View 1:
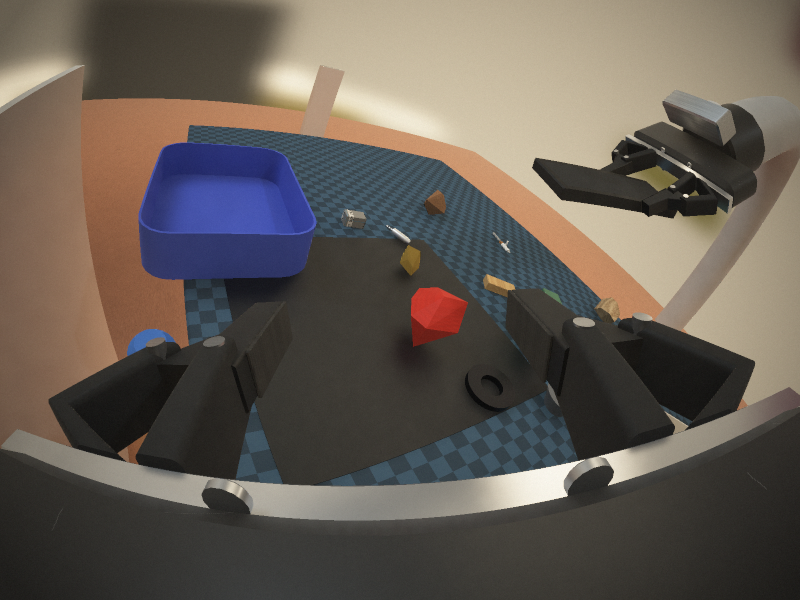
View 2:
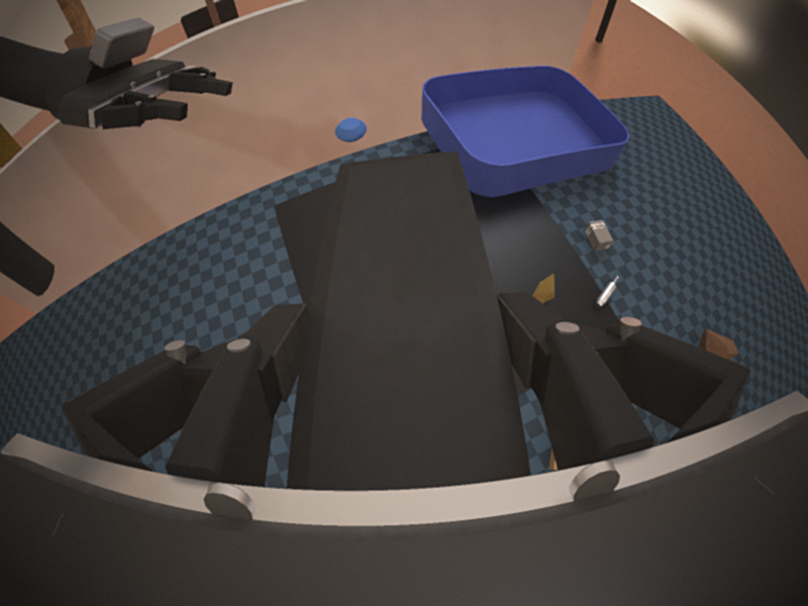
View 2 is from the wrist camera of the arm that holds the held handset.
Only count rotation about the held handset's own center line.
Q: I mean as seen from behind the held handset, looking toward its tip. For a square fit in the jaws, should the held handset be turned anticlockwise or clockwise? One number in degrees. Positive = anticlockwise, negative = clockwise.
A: -5
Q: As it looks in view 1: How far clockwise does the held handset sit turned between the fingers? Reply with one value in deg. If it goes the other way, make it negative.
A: 5
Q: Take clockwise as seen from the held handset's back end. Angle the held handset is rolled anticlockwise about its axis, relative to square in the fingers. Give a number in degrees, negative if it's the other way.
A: 5
